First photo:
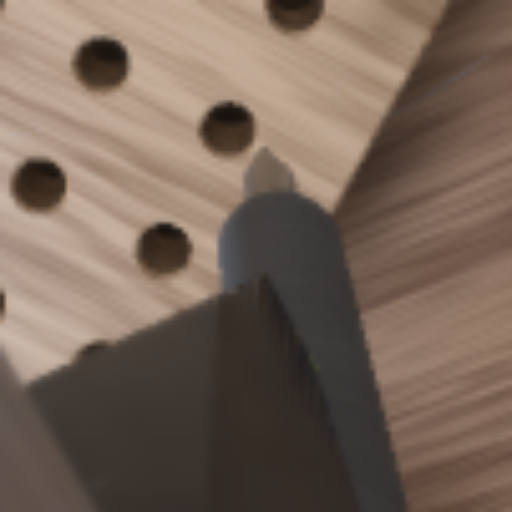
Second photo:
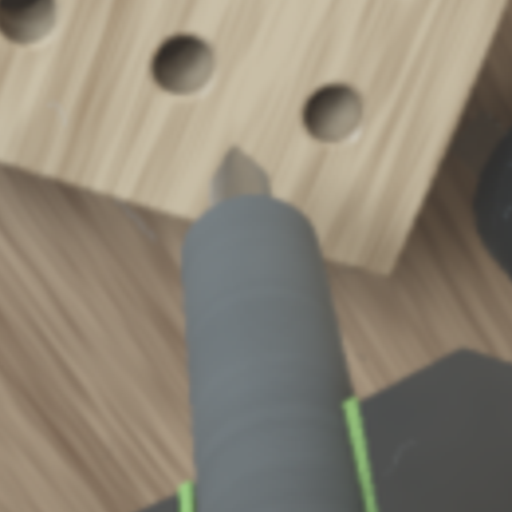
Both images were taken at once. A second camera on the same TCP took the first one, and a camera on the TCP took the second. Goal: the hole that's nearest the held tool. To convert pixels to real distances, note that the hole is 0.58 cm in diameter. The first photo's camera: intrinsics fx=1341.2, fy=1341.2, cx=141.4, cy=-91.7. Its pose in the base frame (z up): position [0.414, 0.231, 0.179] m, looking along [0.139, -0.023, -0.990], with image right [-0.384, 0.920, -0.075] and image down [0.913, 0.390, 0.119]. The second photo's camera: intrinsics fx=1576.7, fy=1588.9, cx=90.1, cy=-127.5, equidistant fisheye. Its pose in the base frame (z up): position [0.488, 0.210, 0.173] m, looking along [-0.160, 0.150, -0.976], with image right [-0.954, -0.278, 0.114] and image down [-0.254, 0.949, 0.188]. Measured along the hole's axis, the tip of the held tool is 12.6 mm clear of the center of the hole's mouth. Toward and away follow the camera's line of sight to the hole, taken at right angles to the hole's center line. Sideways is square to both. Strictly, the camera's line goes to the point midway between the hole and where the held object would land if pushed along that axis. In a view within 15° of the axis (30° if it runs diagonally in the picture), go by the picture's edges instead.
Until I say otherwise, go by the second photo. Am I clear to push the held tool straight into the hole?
No. Swing the held tool's rear end 9° right, pivoting on its tip. Move the held tool 3.9 mm toward the camera. Then push it straight in.
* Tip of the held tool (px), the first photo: (263, 149)
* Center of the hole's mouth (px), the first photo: (230, 129)
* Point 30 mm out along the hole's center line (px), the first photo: (226, 228)
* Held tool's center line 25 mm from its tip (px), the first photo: (285, 283)
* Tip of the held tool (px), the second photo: (234, 148)
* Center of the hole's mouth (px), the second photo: (184, 67)
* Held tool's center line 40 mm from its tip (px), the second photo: (274, 417)
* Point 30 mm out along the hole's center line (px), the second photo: (253, 191)
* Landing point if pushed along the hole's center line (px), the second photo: (206, 99)
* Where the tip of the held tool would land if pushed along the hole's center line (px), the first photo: (262, 114)
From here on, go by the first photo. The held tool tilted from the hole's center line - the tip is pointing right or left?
Left
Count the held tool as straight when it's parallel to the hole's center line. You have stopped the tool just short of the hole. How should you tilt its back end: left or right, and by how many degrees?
Left, 3°
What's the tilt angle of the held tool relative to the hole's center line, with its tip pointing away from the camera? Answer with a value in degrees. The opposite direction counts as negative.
-8
